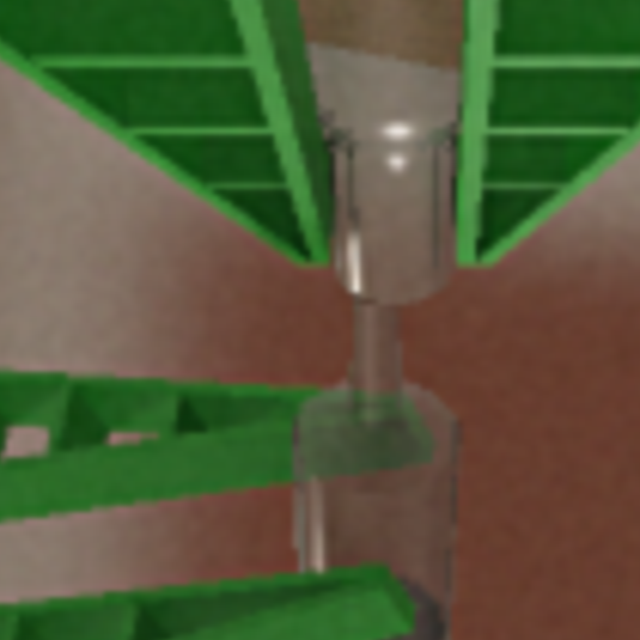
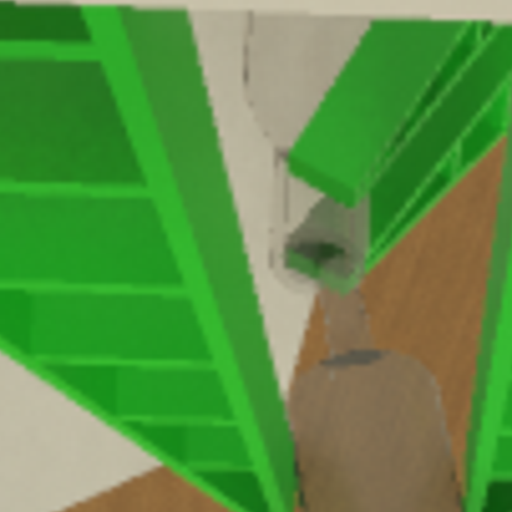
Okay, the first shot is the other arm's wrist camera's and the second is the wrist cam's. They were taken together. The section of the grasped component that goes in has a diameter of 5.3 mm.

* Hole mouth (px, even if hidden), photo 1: [395, 258]
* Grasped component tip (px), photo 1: [376, 291]
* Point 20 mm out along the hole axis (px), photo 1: [399, 389]
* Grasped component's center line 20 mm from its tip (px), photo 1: [376, 443]
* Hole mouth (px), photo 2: [317, 264]
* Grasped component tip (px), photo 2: [336, 270]
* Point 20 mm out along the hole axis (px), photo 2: [312, 406]
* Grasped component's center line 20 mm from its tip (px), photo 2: [363, 411]
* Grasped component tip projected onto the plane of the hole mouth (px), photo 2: [337, 255]
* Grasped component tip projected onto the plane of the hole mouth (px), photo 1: [376, 276]
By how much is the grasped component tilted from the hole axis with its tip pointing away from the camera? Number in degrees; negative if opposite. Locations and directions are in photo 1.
10
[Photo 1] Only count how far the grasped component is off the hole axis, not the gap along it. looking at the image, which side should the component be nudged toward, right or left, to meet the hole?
right
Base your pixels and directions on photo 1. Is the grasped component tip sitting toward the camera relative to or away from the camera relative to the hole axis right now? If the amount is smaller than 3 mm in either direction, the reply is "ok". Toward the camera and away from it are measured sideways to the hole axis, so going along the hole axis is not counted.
ok
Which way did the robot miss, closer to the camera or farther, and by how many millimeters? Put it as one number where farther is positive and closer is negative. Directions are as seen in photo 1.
-2.1 mm
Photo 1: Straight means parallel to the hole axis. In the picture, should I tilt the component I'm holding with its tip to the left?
Yes
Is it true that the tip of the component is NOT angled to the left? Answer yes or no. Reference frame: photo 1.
yes
